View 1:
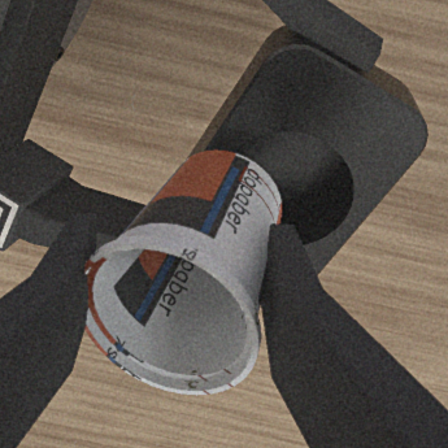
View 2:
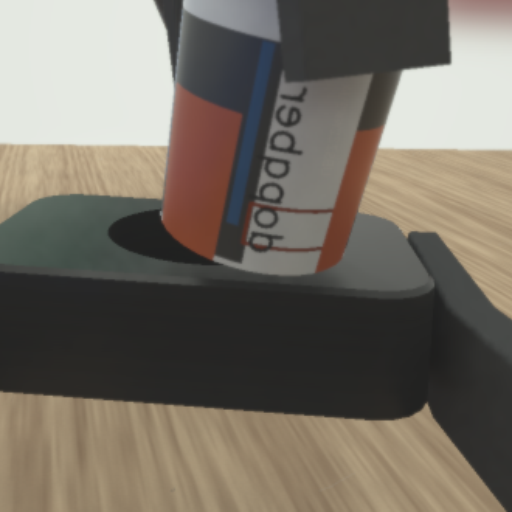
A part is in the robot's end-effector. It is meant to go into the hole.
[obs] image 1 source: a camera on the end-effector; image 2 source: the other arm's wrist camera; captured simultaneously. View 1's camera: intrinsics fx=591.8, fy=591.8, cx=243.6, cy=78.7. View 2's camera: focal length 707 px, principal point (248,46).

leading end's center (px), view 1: (225,200)
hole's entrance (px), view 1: (286,191)
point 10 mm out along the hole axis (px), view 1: (286,217)
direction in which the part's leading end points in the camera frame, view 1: [0.27, -0.40, 0.88]
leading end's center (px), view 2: (253,226)
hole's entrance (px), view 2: (209,232)
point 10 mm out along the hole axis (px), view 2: (213,168)
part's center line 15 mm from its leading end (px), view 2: (274,123)
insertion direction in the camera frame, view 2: [-0.06, 1.00, 0.02]
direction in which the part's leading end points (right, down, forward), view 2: [-0.19, 0.97, 0.18]
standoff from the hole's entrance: 4.6 mm
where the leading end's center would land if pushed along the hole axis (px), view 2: (251,259)
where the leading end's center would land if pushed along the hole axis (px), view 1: (227,188)

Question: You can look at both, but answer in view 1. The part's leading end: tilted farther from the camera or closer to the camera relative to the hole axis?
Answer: closer

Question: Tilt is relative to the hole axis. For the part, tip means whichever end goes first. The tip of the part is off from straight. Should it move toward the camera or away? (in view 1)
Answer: away

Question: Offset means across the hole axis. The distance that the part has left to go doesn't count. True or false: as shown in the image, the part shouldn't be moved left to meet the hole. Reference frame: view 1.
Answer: True

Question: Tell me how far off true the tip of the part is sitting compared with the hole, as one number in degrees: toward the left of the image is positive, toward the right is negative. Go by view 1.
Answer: -12°

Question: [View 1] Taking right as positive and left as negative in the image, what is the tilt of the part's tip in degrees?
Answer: 12°

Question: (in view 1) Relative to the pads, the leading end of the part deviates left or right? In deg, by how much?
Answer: 18° right

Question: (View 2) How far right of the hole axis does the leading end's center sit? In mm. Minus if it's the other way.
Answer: +6.3

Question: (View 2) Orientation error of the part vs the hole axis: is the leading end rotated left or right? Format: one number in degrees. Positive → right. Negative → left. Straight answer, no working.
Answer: -8
